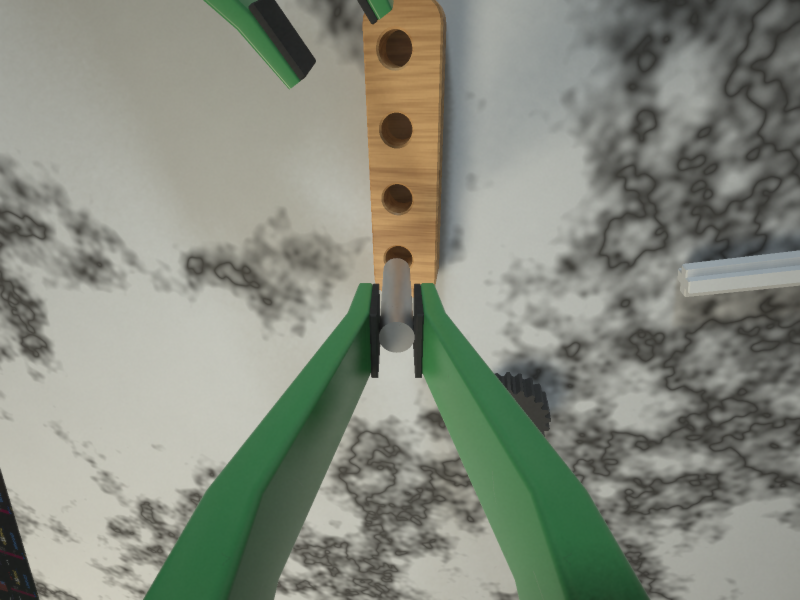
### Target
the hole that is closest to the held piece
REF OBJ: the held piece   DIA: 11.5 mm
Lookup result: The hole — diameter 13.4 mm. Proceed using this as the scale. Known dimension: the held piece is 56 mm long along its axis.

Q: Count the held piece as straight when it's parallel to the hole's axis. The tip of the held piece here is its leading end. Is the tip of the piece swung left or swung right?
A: It's swung left.
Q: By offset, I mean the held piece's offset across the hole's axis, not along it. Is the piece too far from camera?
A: No
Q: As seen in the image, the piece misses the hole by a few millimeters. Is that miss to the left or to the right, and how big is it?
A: To the right, 1.0 mm
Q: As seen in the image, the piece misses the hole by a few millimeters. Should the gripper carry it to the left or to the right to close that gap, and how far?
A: To the left, 1.0 mm
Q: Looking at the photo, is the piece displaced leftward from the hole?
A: No
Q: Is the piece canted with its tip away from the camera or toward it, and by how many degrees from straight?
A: Tip away from the camera, 6°
